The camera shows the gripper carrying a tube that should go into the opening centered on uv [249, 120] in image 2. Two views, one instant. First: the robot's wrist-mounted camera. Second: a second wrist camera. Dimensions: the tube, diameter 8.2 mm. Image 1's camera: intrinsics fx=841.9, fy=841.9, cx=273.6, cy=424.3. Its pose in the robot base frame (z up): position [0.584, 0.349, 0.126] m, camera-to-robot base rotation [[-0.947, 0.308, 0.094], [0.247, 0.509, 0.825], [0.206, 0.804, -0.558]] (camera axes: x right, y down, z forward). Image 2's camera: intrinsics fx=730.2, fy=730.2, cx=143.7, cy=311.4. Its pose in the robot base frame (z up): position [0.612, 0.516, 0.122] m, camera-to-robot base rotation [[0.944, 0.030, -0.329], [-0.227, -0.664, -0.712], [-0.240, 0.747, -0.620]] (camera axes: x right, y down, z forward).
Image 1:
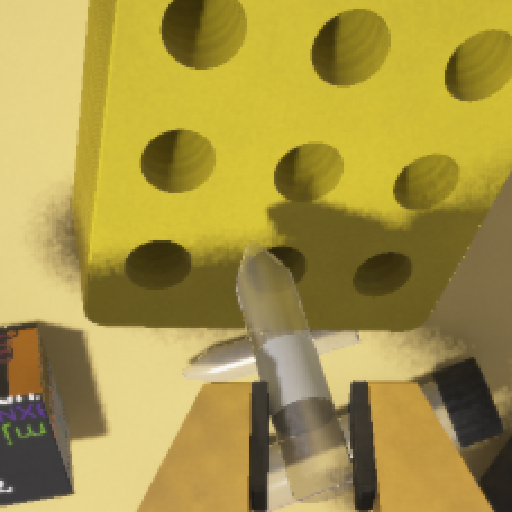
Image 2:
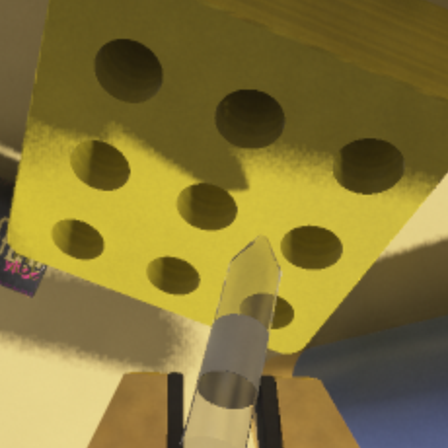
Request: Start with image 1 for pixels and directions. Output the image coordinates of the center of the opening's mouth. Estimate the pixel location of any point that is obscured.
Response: (275, 270)

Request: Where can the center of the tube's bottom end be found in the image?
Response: (252, 245)

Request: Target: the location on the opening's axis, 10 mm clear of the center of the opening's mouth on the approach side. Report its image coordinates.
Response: (288, 314)

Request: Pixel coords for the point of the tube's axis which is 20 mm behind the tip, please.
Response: (284, 352)

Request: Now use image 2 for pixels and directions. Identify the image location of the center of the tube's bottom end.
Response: (261, 239)

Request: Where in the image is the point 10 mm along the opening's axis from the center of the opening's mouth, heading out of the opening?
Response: (239, 160)

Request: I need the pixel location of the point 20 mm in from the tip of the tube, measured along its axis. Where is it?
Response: (240, 331)

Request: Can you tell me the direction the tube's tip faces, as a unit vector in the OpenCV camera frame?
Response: [0.26, -0.72, 0.64]

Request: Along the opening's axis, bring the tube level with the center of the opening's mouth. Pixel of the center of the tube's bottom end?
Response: (269, 201)

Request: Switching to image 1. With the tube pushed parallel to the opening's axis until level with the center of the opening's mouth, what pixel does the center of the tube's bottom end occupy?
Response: (240, 203)

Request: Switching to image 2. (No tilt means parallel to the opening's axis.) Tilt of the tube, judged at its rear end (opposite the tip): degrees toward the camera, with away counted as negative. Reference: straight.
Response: 2°

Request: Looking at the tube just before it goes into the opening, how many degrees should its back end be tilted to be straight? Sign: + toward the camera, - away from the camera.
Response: -2°

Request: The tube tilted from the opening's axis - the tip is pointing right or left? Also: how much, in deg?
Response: 1° right

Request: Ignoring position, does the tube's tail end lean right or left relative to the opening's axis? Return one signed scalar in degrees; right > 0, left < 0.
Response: -1

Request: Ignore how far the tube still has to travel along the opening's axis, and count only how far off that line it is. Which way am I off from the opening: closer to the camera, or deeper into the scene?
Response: Deeper into the scene.

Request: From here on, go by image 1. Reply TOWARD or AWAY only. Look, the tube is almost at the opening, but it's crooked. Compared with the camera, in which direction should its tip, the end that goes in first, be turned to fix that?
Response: AWAY

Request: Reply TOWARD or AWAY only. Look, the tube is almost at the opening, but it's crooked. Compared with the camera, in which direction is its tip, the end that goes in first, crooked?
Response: TOWARD
